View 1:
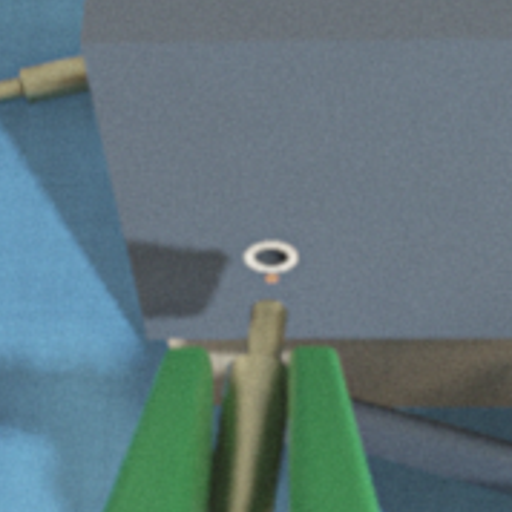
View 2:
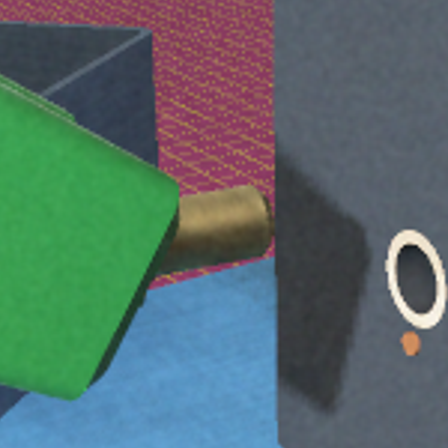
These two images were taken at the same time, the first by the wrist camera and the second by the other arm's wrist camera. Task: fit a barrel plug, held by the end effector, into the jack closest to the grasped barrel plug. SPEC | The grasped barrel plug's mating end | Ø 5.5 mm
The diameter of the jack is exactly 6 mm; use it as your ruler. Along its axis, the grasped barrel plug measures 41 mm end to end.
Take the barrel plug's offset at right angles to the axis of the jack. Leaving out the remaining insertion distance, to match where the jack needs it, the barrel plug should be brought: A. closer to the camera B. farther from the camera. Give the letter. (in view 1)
B
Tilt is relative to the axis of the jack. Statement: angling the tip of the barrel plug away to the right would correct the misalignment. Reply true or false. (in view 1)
false
